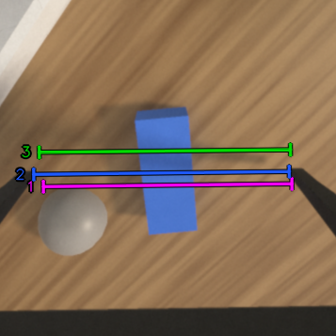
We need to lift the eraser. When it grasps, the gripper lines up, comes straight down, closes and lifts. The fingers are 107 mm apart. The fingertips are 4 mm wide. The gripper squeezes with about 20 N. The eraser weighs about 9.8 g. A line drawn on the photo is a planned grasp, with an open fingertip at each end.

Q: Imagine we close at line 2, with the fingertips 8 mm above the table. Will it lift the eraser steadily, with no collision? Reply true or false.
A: true
